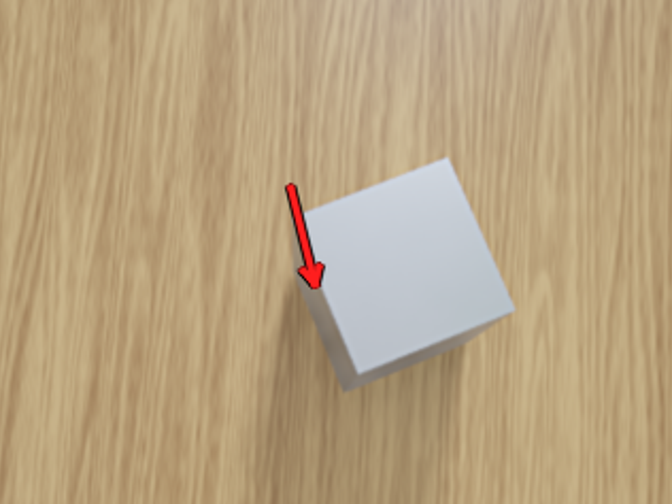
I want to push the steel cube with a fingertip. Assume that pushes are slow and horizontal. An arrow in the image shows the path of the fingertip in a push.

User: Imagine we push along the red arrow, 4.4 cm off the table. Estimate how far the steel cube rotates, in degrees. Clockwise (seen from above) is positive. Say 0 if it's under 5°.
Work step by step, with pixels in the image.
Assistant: The push goes from (290, 187) to (315, 284).
In the image, it goes mostly down.
The center of mass is at (390, 288). Projected to the push's height, it's at (395, 279).
The push's line passes left of the center of mass.
Pushing down, left of the center of mass, turns it counterclockwise.
Answer: -38
